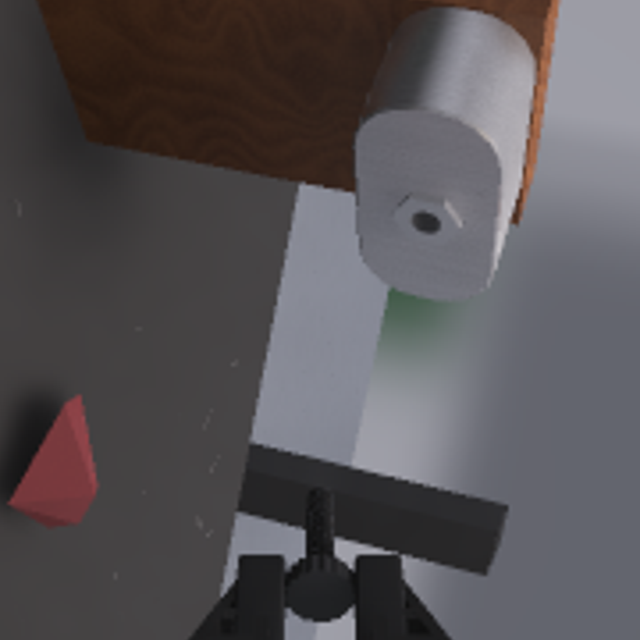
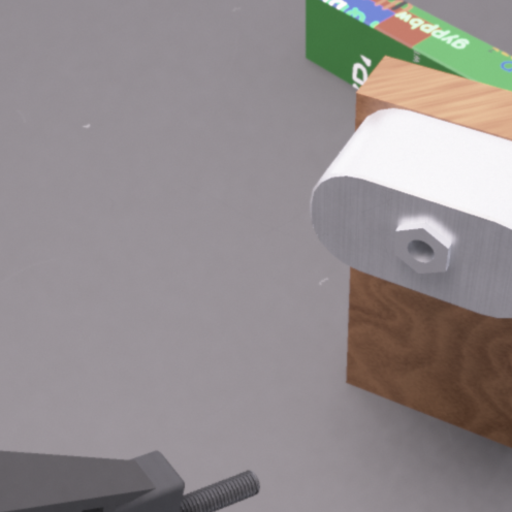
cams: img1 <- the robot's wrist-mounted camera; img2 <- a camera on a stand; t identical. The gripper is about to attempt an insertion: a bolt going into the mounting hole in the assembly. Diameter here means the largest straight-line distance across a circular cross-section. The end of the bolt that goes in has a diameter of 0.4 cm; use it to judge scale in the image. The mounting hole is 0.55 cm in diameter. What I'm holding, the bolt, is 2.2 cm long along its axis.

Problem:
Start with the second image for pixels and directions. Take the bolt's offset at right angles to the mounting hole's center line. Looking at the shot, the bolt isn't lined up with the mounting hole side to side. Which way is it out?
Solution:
Left
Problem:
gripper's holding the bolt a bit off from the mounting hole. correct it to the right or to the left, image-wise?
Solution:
to the right
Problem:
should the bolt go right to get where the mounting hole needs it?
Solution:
yes
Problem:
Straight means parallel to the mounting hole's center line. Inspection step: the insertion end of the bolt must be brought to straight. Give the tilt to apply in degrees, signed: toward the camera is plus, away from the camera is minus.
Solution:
10°
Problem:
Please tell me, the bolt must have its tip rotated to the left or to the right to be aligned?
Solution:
To the left.
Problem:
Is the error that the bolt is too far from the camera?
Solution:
Yes
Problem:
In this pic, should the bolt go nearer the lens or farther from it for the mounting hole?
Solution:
Nearer
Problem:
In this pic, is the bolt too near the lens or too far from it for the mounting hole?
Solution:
Too far
